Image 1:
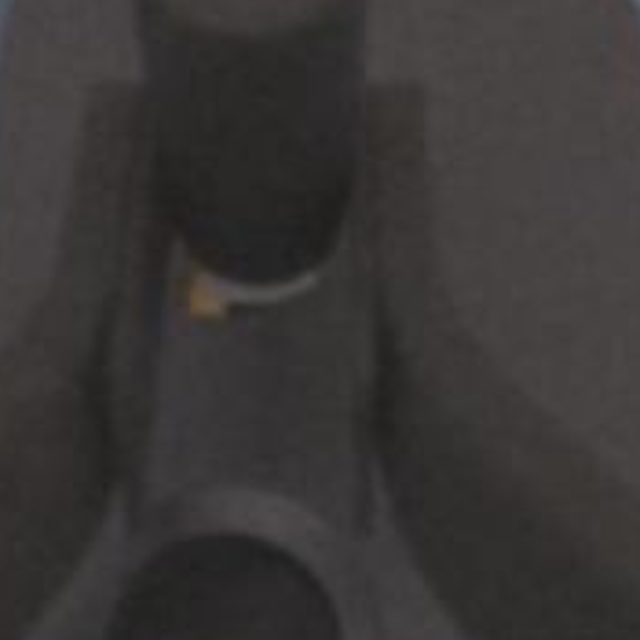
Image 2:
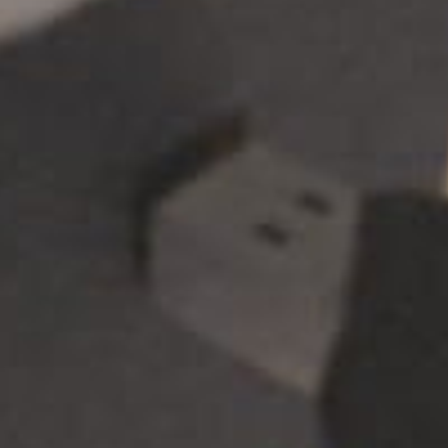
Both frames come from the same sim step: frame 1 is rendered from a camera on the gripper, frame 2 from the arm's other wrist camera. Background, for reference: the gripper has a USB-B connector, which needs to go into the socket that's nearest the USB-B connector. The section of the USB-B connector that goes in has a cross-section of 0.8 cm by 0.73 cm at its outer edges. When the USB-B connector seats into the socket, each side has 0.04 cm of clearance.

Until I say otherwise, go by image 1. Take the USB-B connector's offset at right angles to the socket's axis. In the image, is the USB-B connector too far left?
No
